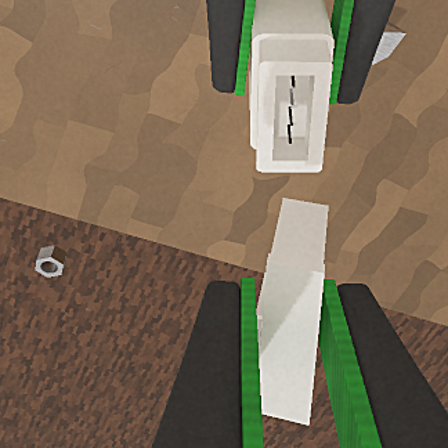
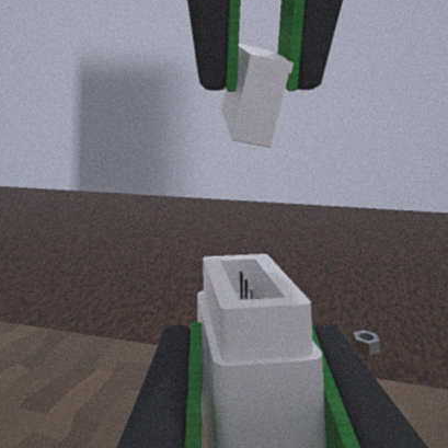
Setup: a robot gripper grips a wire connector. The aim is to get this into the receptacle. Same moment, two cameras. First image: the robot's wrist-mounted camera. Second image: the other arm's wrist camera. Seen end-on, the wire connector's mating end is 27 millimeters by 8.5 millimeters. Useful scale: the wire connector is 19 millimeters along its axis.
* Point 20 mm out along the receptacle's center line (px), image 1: (299, 190)
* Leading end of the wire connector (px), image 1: (300, 263)
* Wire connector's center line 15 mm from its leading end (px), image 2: (256, 66)
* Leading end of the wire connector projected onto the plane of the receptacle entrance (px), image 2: (246, 268)
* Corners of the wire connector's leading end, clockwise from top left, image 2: (220, 110), (251, 116), (270, 148), (231, 140)
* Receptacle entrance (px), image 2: (248, 276)
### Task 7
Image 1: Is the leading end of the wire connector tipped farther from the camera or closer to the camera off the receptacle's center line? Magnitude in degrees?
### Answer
Farther, 19 degrees
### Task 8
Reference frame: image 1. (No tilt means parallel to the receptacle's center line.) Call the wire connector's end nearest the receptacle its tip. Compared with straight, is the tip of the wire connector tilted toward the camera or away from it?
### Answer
The tip is tilted 19° away from the camera.
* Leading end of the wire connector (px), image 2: (242, 127)
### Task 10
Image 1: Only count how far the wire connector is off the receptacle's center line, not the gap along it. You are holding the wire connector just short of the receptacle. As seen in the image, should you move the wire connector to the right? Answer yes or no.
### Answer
Yes
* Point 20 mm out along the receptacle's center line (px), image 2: (245, 180)
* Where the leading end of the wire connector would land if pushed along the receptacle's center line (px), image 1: (288, 138)
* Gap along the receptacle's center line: 32 mm
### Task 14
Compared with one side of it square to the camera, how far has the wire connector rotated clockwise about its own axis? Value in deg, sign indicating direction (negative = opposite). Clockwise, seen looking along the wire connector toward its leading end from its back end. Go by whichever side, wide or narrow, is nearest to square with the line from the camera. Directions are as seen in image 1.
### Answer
-3
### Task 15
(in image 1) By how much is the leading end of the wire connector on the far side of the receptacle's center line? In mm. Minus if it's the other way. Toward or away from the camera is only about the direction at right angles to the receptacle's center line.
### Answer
6
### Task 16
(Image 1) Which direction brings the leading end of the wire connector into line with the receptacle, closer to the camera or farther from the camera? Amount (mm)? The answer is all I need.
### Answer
Closer, 6 mm
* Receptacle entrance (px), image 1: (292, 120)
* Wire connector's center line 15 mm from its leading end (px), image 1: (291, 327)
